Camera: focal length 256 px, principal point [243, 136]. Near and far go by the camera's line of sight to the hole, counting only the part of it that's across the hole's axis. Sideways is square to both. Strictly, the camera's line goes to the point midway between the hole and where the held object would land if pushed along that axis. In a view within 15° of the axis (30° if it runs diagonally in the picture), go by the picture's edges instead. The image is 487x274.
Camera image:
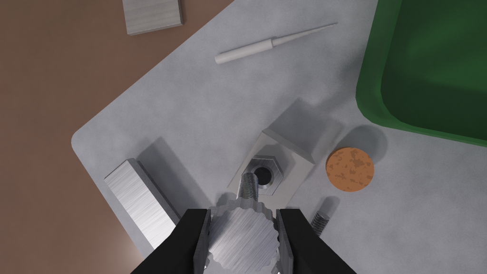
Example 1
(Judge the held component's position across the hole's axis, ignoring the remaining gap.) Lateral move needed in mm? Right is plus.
6.2 mm
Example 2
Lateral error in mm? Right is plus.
-6.2 mm
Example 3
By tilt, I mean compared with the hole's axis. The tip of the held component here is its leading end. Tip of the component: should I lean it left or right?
Right.
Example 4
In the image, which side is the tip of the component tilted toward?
Left
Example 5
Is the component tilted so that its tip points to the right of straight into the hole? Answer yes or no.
no
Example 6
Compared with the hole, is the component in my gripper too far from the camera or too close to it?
It's too far from the camera.
